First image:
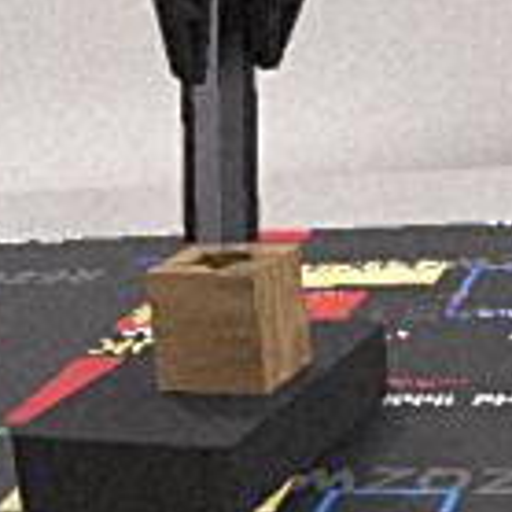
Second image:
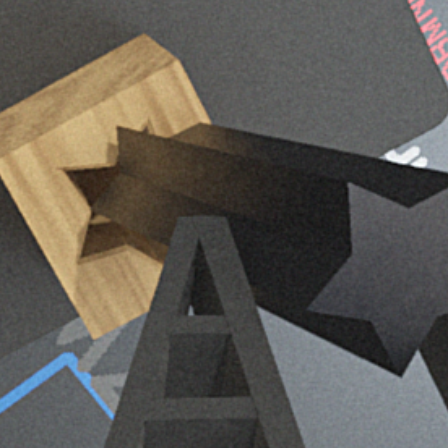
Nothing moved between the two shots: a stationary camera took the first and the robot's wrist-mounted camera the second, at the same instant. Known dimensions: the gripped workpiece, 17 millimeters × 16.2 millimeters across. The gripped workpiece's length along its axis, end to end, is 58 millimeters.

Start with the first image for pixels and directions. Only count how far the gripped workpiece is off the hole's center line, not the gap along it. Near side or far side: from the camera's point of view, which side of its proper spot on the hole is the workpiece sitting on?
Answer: Far side
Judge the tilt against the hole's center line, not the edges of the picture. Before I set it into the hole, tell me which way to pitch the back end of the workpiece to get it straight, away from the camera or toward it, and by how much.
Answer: Toward the camera by 11°
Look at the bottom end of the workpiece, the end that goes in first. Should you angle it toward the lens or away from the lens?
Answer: away
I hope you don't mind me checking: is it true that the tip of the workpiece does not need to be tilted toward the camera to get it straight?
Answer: Yes
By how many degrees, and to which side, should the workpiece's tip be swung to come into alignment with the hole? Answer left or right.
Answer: 5 degrees, right
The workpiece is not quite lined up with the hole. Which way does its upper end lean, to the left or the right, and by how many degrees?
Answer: To the right, 5°
